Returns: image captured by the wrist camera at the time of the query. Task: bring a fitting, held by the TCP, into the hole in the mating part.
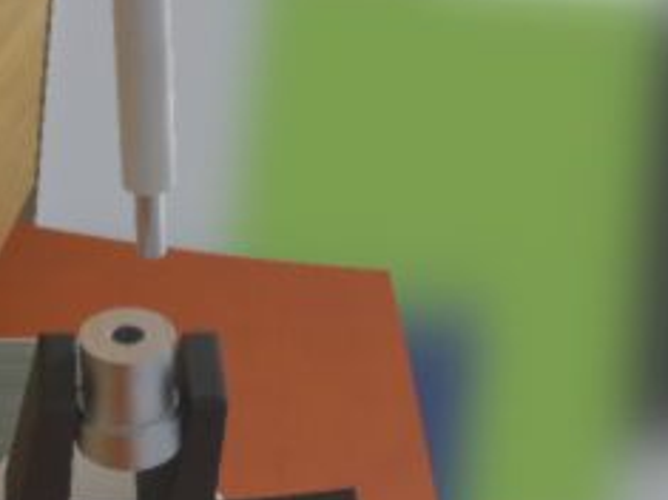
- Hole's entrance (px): (127, 334)
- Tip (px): (151, 251)
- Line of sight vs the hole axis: 53°
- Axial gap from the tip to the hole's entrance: 12.0 mm
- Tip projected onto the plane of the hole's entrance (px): (151, 310)
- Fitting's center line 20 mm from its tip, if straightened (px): (151, 141)
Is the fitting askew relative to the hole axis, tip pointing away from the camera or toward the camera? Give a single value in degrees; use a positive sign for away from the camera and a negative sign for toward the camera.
1
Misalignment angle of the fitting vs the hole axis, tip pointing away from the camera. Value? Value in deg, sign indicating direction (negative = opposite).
1
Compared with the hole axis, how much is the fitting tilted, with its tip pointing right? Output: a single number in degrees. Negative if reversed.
2
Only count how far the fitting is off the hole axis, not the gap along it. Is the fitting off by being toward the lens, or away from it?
Away from the lens, 6.7 mm.
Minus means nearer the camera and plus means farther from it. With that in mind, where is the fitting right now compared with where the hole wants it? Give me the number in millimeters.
+6.7 mm
